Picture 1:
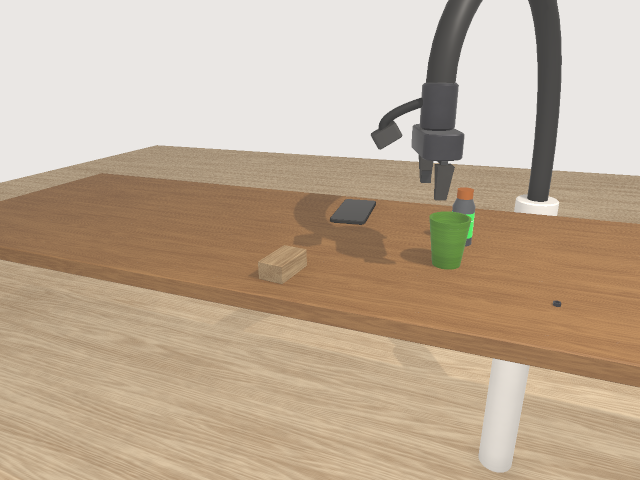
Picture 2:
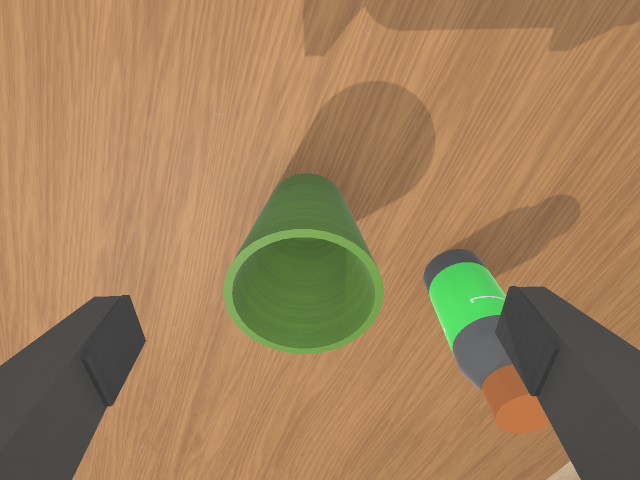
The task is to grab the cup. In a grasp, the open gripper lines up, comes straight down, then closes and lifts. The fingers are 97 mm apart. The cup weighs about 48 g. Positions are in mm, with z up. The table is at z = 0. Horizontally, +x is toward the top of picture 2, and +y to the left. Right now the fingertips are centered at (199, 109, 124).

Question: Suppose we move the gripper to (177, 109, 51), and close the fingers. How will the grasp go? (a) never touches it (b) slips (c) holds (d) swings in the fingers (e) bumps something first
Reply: c

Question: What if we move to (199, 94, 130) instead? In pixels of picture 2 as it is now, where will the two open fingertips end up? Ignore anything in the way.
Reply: (189, 332) and (568, 323)

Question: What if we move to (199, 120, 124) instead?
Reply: (95, 318) and (458, 310)

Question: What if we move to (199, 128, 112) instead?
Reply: (89, 288) and (416, 281)

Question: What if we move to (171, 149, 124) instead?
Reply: (28, 388) and (346, 380)
